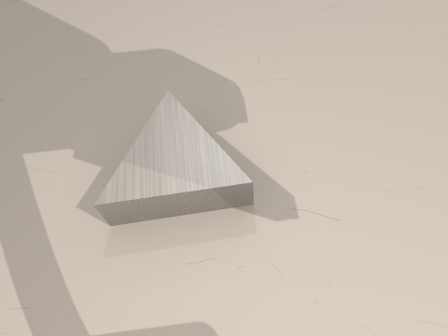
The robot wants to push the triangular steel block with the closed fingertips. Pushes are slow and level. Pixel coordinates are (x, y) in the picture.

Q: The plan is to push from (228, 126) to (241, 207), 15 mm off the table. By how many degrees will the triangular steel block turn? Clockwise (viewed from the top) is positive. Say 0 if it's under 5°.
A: 20
